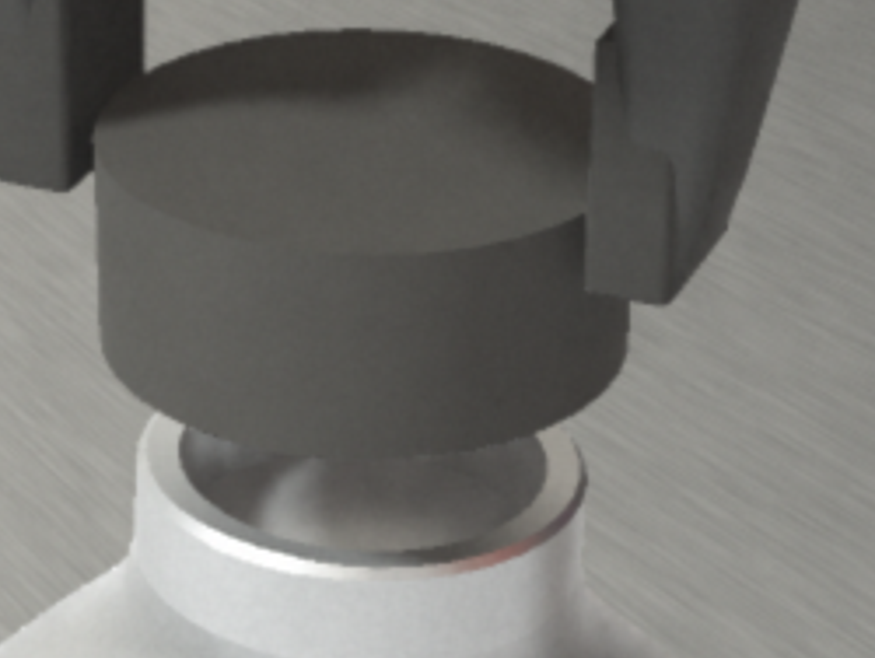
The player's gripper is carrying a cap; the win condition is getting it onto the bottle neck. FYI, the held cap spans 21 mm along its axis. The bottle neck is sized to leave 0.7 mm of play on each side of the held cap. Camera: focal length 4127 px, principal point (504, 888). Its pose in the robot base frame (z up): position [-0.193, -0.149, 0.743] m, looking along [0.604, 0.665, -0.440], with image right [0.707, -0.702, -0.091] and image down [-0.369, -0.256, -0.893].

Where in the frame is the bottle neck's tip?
(363, 455)
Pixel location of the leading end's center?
(364, 335)
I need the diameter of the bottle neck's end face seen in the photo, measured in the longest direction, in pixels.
432 px
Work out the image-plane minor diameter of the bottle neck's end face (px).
213 px
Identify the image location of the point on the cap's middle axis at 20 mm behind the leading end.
(366, 141)
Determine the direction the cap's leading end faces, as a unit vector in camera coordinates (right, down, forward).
[-0.03, 0.83, 0.56]
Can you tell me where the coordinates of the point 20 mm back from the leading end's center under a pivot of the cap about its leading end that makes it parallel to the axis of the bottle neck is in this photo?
(375, 143)
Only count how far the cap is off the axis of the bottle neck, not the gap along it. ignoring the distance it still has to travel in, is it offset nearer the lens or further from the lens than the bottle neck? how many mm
nearer the lens, 1 mm
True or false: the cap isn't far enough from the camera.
True
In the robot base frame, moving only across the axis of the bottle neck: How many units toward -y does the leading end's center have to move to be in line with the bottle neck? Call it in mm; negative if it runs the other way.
0
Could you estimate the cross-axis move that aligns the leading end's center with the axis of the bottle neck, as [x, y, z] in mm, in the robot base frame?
[1.3, 0.5, 0.1]
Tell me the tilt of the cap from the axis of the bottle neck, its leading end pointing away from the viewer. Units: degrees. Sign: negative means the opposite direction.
-1
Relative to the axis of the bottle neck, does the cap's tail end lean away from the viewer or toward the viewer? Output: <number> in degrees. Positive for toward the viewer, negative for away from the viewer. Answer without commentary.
-1
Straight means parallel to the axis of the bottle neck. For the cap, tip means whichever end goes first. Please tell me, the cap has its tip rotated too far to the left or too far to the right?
Too far to the right.
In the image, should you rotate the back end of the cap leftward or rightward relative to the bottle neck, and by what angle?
Rightward, 2°
